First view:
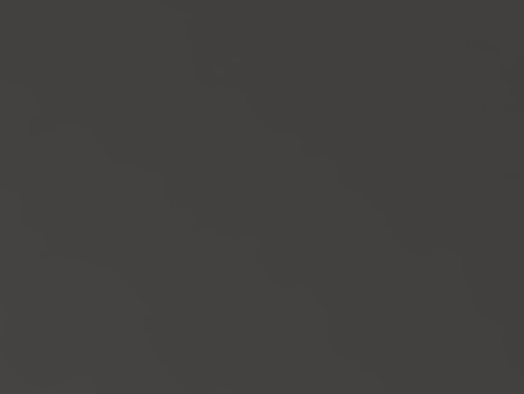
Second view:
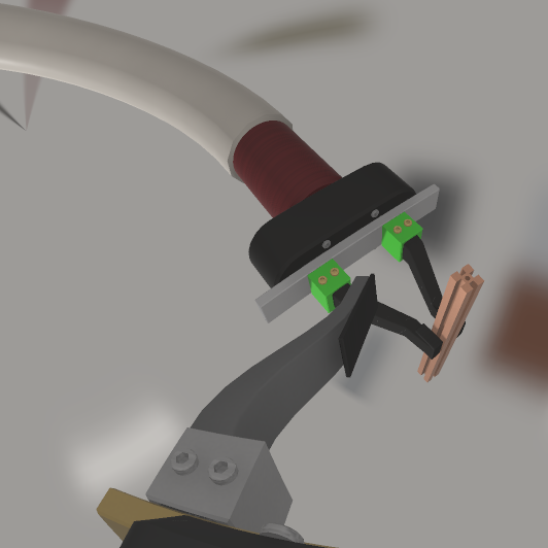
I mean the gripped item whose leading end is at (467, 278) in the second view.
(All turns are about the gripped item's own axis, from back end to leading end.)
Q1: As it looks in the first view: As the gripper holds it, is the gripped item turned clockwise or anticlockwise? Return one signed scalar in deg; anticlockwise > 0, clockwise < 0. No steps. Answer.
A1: 4
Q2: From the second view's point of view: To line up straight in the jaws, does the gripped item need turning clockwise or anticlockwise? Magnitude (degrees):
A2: anticlockwise, 4°
